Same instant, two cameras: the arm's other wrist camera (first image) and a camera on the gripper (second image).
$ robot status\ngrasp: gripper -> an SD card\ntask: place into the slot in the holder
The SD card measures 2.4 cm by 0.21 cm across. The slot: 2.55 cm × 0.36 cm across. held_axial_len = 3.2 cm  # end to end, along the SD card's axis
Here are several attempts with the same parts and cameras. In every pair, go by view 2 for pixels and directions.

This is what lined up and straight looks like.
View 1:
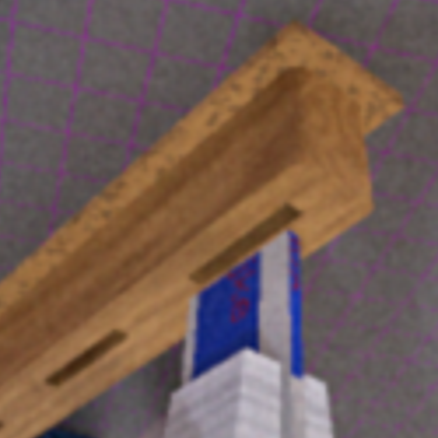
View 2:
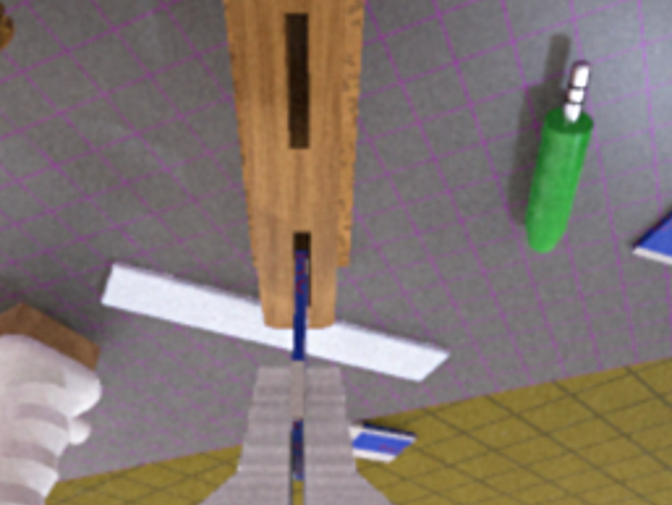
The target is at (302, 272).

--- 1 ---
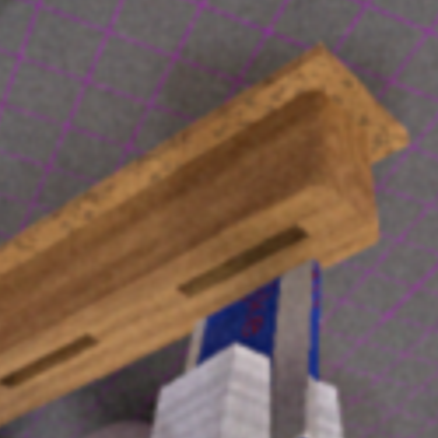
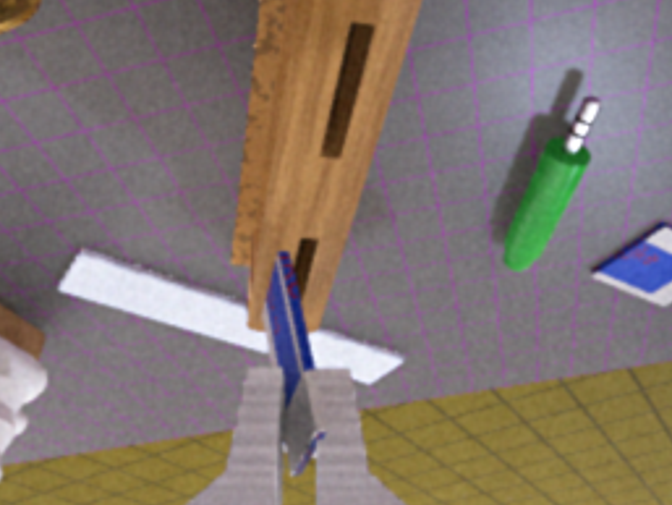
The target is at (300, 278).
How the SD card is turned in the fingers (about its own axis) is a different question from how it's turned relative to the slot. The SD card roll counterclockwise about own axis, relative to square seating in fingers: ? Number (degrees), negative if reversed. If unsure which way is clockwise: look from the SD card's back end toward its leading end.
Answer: -11
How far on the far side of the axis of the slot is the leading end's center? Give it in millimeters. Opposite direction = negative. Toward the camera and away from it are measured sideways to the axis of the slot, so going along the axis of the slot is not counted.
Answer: -1.7

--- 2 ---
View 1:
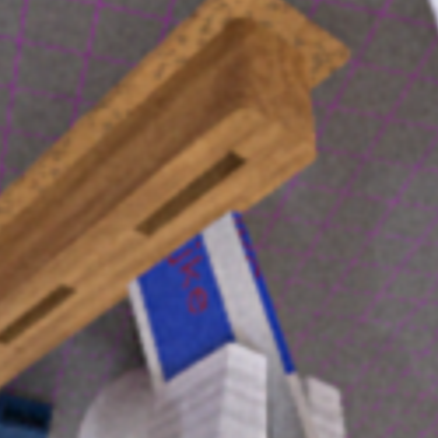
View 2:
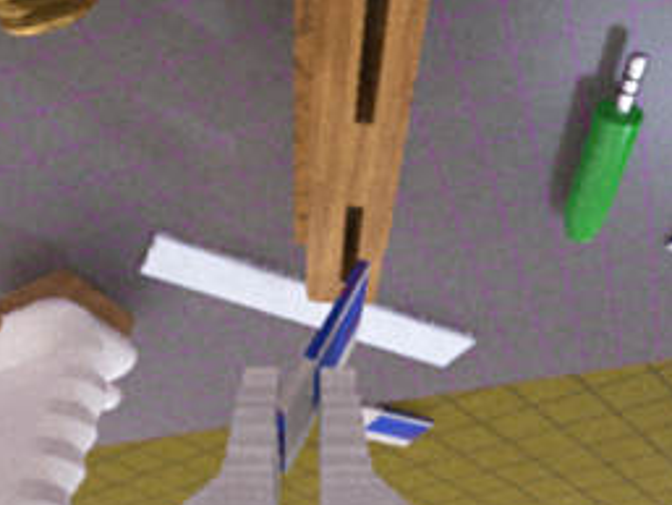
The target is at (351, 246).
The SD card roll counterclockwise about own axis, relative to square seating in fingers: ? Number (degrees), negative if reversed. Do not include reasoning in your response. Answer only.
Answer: -2
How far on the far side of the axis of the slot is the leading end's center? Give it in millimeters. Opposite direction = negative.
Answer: 1.7

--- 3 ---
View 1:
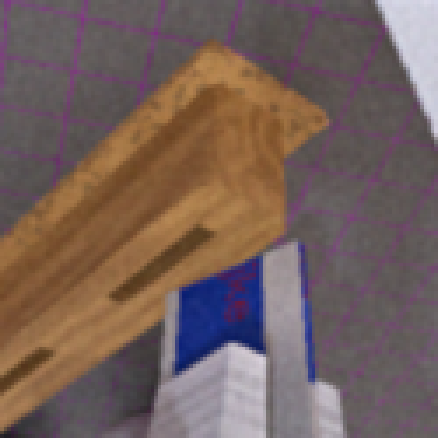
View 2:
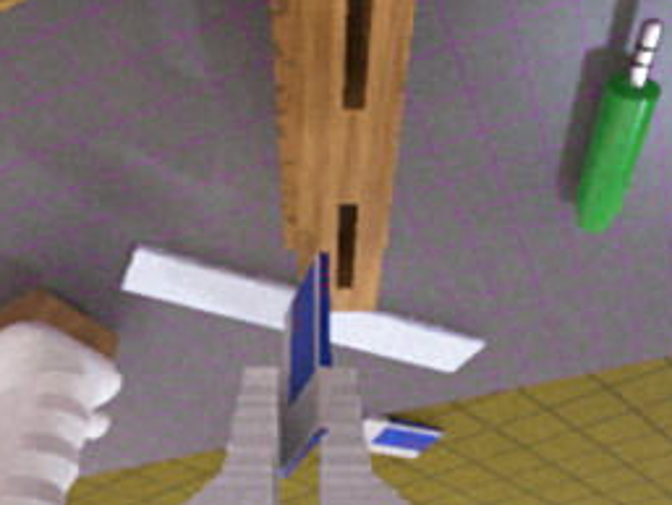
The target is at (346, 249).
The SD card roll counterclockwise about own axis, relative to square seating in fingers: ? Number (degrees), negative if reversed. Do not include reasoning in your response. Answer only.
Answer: -18
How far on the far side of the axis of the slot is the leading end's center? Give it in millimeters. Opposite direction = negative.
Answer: 9.0

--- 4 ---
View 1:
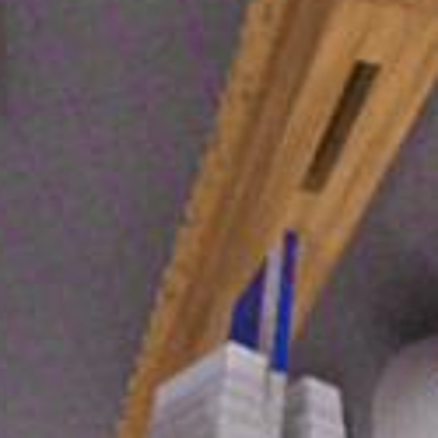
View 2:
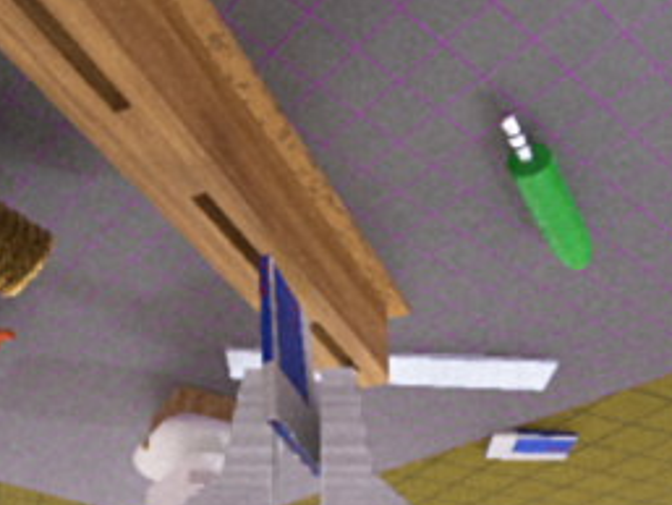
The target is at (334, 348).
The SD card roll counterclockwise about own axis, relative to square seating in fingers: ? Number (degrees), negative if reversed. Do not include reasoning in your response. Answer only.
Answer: 19
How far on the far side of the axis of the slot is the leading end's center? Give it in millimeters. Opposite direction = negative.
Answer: -28.1

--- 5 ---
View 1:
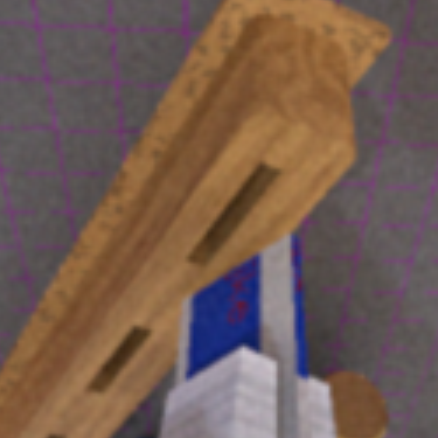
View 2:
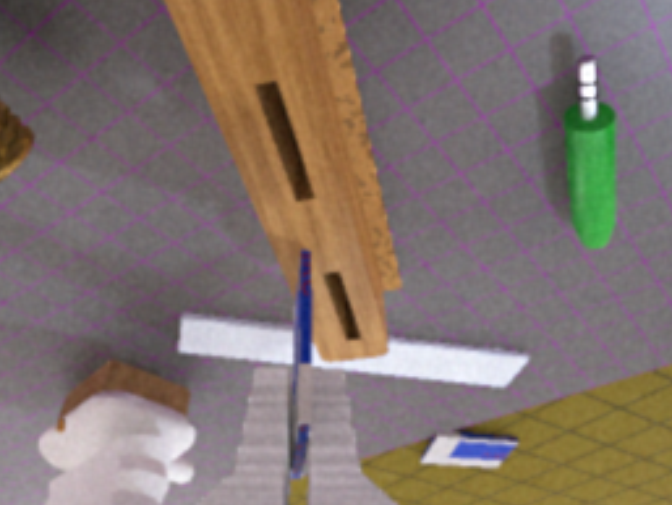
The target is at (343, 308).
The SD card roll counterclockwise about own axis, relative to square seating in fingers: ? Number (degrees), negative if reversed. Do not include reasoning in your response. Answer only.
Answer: -5
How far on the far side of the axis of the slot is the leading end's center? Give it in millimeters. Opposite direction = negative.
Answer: -8.8
